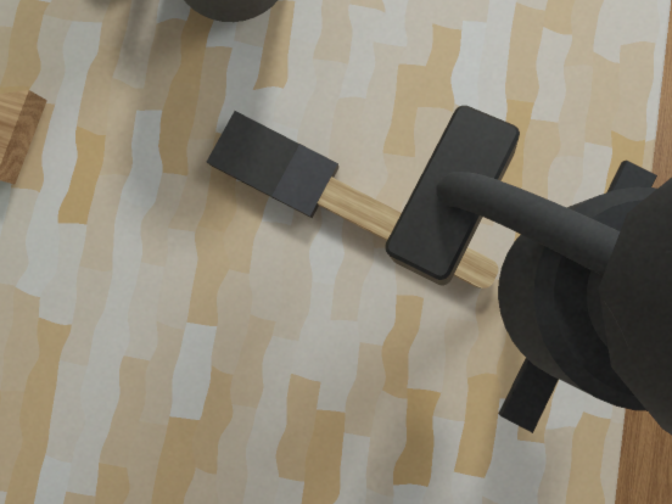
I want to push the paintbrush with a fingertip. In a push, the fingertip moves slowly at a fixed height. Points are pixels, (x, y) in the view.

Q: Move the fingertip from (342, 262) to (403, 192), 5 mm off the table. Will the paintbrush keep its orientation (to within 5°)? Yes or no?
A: No
